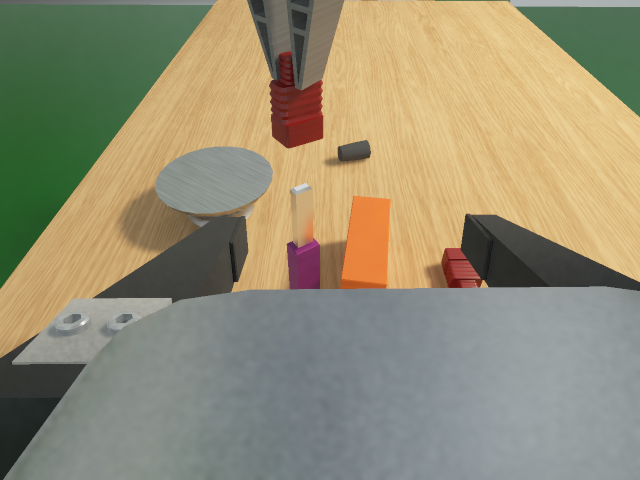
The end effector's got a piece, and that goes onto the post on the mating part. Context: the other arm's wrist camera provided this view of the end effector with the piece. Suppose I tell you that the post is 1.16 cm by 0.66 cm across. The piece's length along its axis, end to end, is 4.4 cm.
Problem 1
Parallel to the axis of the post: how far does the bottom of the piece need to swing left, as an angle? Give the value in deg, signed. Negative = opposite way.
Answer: 0
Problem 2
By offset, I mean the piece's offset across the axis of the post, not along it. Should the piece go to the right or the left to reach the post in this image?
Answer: The right
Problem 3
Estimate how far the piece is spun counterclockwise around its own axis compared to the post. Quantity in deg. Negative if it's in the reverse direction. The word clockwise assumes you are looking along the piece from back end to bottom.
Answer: 0
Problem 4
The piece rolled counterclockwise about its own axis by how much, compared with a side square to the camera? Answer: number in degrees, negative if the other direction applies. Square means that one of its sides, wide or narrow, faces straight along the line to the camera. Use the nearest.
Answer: 30
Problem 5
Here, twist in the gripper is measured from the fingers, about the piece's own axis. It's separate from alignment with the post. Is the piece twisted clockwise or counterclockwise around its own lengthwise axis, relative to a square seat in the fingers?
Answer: Clockwise
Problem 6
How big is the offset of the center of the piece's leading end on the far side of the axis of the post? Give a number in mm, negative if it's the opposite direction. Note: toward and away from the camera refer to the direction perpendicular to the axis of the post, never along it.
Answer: 2.7
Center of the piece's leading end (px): (297, 137)
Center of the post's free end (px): (301, 186)
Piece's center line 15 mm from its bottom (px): (296, 111)
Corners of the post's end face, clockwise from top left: (293, 187), (305, 183), (309, 186), (296, 190)
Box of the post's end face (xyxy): [293, 183, 309, 190]
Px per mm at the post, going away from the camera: 1.0
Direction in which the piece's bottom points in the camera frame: [0.00, 0.78, 0.62]
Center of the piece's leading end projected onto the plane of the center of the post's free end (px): (299, 184)
